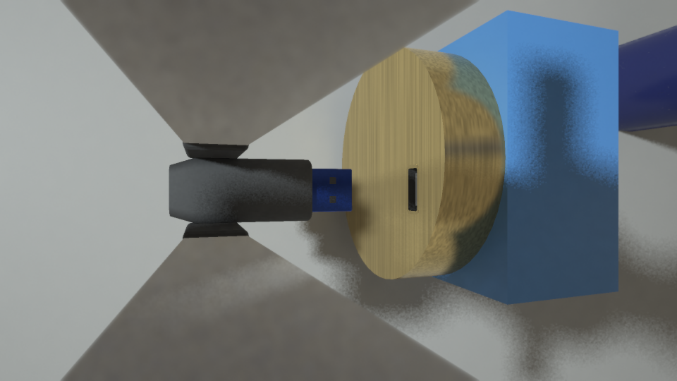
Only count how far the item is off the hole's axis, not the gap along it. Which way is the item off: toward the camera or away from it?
Away from the camera, 3 mm.
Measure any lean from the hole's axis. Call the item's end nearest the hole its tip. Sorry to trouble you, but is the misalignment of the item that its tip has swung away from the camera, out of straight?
No
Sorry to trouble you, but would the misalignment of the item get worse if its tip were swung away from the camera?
No
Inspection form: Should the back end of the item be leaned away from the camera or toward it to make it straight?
The back end should be leaned 3° toward the camera.
